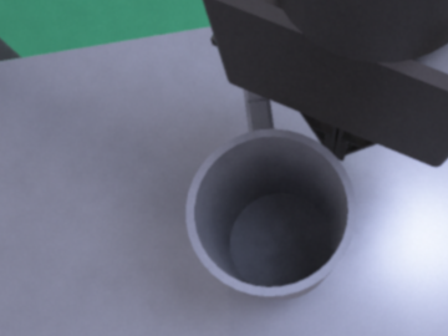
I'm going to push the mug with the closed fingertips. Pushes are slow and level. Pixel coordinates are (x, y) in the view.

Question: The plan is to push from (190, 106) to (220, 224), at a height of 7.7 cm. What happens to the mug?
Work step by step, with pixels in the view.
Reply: In the view, it goes mostly down.
The center of mass is at (276, 219). Projected to the push's height, it's at (272, 207).
The push's line passes left of the center of mass.
Pushing down, left of the center of mass, turns it counterclockwise.
Answer: It slides, and turns counterclockwise by about 40° (seen from above).
